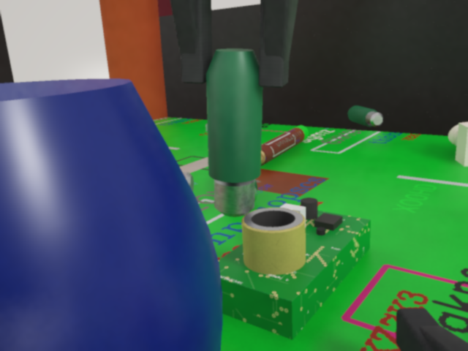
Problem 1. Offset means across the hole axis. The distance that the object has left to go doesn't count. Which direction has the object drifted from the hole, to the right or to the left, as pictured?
It has drifted to the left.
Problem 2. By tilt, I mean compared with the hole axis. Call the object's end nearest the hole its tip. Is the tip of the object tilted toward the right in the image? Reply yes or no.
no
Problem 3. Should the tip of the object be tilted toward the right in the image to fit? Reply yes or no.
yes
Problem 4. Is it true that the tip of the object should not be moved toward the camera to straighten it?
No
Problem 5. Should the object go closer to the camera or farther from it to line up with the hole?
Closer
